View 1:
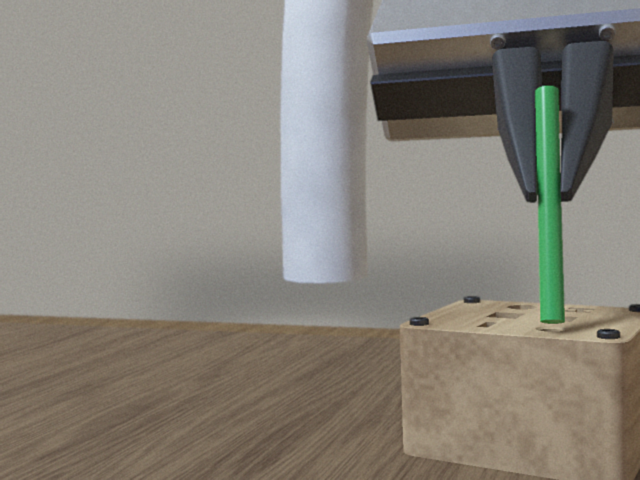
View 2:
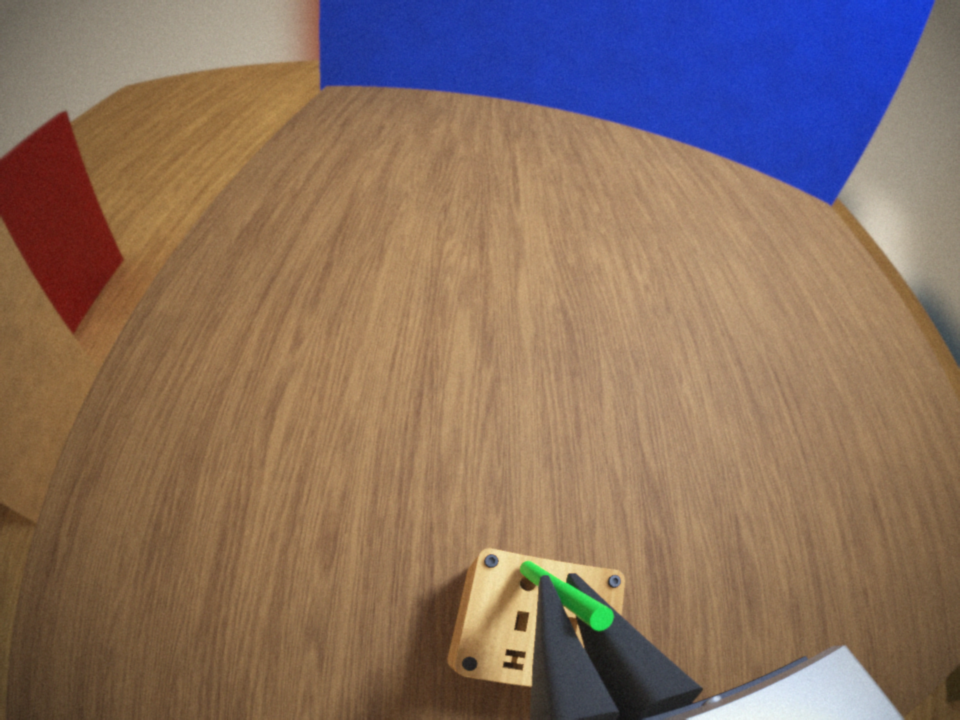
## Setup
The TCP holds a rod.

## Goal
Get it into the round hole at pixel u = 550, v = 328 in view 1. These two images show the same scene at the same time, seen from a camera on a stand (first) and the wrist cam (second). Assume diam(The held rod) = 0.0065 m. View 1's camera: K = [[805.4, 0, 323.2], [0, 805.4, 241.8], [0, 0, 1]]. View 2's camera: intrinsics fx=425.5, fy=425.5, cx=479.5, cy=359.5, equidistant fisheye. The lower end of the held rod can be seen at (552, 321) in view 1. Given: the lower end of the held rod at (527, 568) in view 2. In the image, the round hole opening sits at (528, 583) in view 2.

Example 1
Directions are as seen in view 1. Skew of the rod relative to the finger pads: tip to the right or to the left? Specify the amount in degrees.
1 degree right
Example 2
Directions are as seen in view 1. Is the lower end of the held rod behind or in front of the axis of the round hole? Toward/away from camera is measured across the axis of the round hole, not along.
in front
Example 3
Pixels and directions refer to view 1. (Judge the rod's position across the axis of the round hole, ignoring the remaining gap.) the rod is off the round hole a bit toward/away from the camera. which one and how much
toward, 5.9 mm
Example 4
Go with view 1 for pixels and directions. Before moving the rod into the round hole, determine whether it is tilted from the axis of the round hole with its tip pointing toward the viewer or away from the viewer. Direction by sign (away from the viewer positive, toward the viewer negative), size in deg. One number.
-22
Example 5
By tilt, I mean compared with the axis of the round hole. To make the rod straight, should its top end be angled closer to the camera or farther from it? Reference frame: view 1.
It should be angled closer to the camera.
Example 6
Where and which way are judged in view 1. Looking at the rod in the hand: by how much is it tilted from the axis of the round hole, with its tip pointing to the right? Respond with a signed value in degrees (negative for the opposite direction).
1
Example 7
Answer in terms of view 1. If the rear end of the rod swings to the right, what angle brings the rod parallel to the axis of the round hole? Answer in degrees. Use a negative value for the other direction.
1
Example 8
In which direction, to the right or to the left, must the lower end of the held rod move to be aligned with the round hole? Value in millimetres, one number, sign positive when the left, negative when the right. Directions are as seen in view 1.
0.5
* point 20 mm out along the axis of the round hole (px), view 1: (549, 257)
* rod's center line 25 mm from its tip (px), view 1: (550, 233)
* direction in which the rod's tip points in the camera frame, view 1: [-0.05, 0.96, -0.28]
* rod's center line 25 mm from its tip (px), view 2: (547, 582)
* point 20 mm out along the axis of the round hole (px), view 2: (542, 576)
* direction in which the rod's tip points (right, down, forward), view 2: [-0.17, 0.27, 0.95]
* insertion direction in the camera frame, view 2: [-0.14, 0.60, 0.79]
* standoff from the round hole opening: 3.1 mm
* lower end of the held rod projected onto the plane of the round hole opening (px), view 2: (525, 569)
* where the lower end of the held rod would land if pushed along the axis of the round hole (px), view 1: (552, 332)
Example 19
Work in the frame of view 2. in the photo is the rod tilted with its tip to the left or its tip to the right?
left
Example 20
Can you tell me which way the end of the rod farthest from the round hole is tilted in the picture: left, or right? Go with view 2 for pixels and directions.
Right
